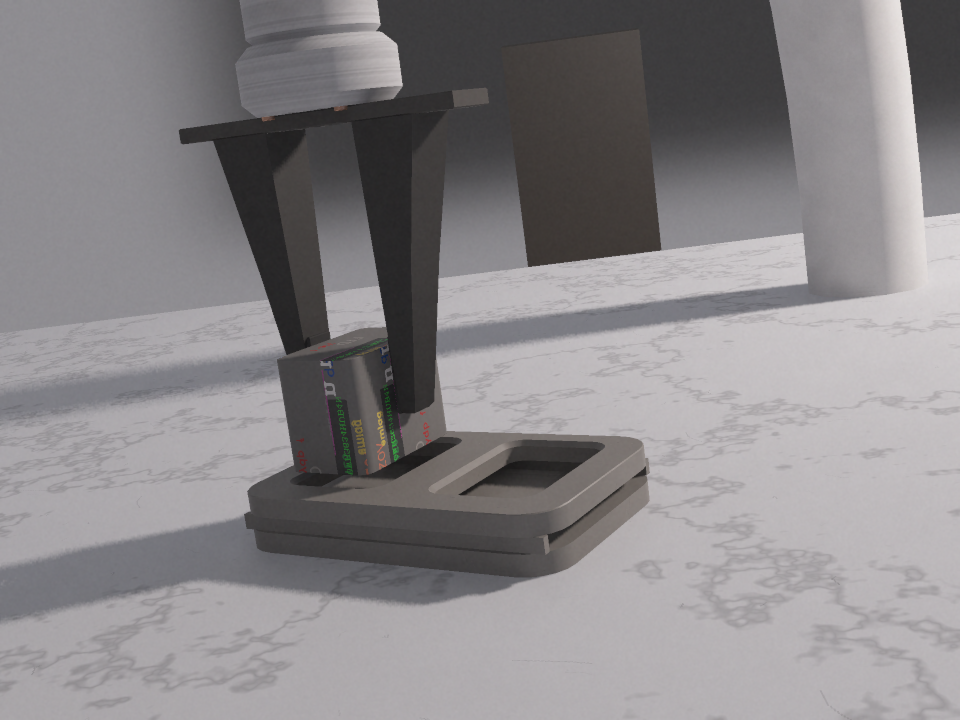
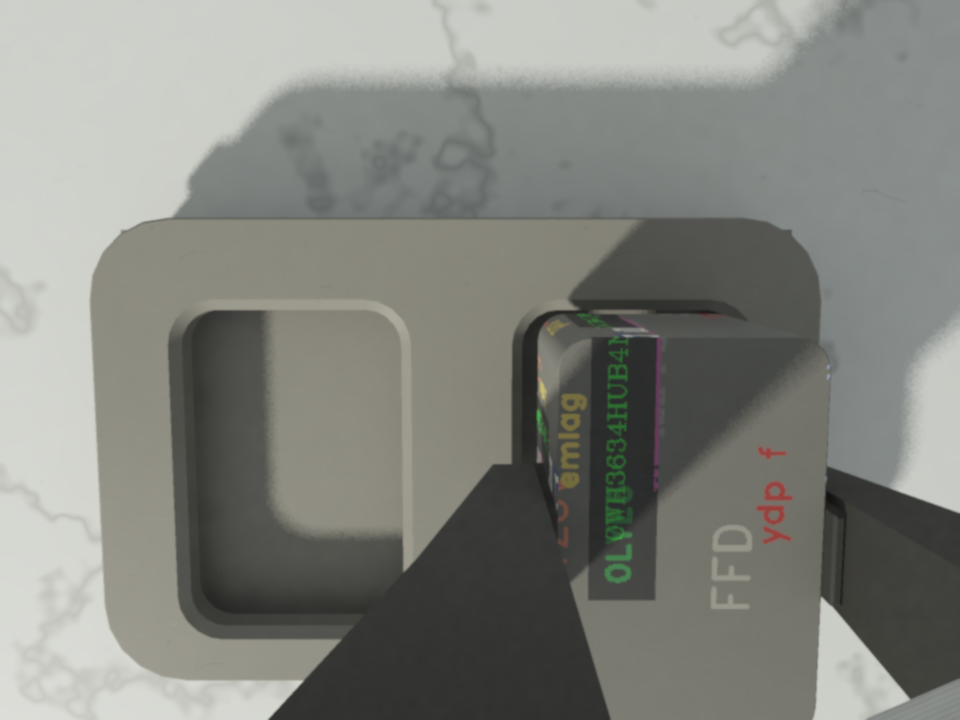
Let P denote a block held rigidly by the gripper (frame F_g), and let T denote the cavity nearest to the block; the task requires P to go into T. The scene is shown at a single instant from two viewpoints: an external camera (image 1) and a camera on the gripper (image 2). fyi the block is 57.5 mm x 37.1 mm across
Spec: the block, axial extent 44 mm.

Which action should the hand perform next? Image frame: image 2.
Move the block 2 mm down in the image. Then slide it straight in.
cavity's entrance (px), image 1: (378, 460)
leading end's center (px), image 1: (373, 451)
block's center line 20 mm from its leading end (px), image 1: (365, 402)
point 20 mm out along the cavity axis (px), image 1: (370, 411)
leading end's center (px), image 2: (637, 469)
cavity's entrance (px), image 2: (631, 473)
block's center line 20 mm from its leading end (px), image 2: (657, 498)
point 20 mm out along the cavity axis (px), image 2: (650, 501)
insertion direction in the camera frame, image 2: [0.00, -0.12, 0.99]
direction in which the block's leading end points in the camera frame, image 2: [0.00, -0.12, 0.99]
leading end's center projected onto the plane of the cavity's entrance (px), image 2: (633, 464)
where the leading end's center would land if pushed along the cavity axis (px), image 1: (374, 461)
